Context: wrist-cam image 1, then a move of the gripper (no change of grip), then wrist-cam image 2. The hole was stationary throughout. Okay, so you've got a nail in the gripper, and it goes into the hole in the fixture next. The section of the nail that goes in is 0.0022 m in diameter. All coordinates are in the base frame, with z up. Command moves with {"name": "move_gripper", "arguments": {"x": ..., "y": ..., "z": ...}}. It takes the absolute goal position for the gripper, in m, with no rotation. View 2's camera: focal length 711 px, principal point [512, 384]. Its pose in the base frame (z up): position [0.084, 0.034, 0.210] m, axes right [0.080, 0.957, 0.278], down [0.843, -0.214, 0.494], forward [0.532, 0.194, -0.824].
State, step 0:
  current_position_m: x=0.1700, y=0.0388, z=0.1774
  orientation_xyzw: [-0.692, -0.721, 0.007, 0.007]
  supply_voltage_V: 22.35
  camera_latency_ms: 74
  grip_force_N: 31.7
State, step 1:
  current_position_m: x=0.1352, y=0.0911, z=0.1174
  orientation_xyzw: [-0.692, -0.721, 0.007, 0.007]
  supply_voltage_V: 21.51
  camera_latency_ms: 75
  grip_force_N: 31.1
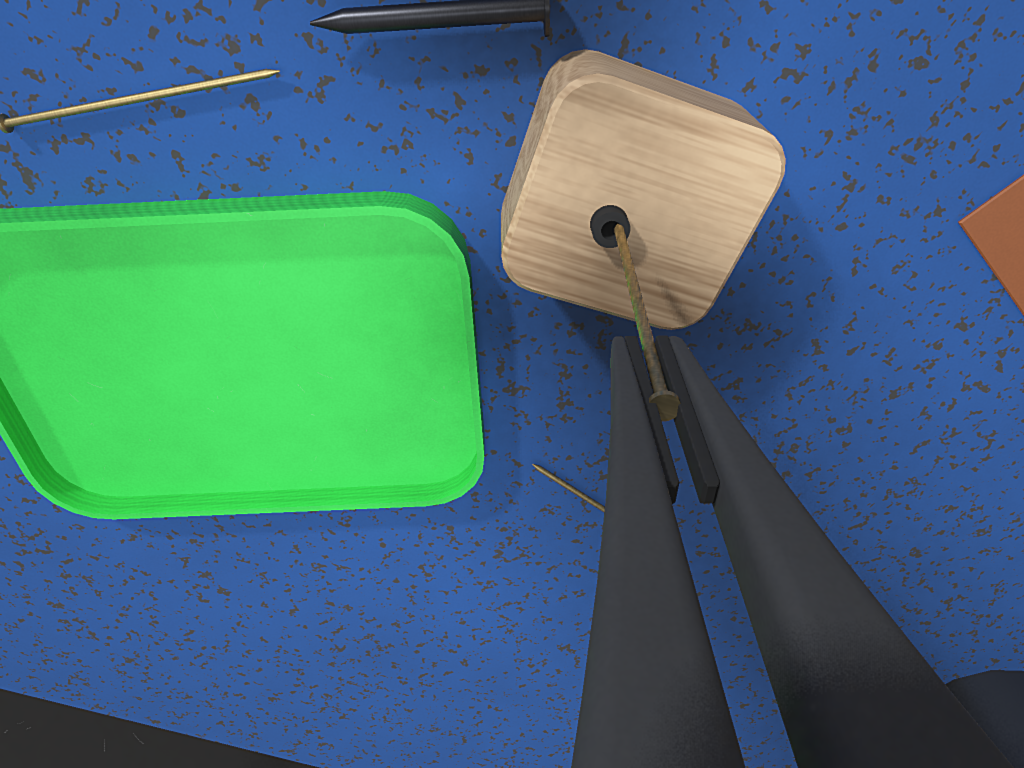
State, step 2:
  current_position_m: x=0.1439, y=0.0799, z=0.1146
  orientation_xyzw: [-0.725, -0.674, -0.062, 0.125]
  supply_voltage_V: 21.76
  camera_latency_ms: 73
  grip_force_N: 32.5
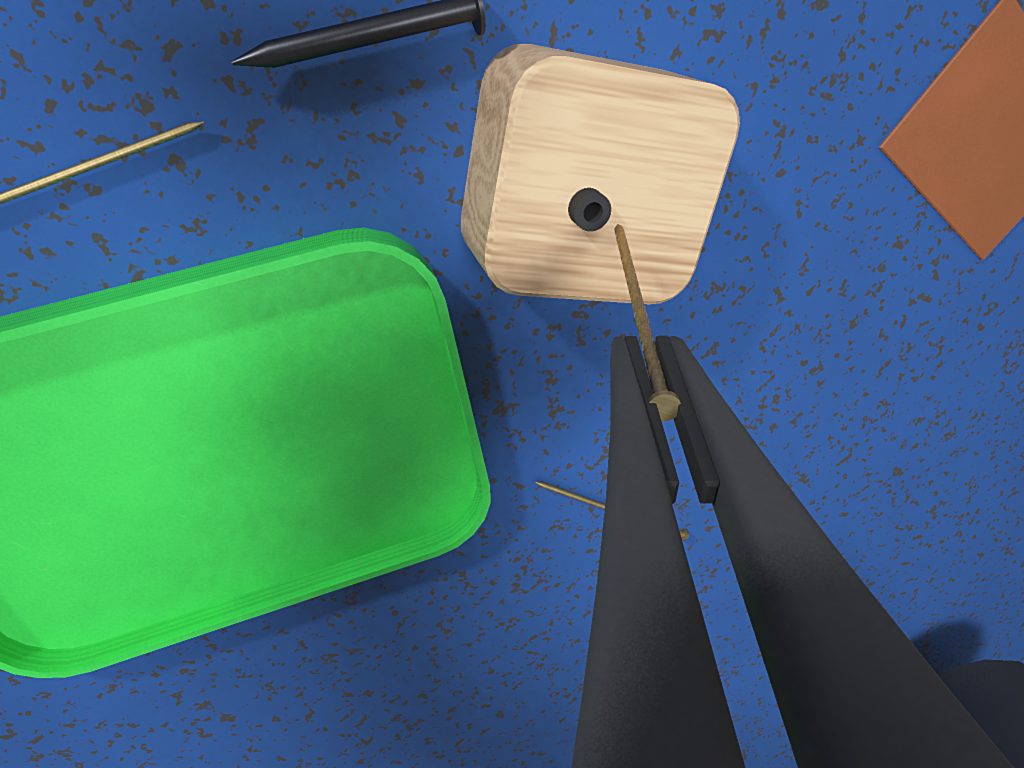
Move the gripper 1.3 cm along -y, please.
{"name": "move_gripper", "arguments": {"x": 0.1439, "y": 0.0669, "z": 0.1146}}
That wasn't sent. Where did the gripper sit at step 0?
x=0.1700, y=0.0388, z=0.1774
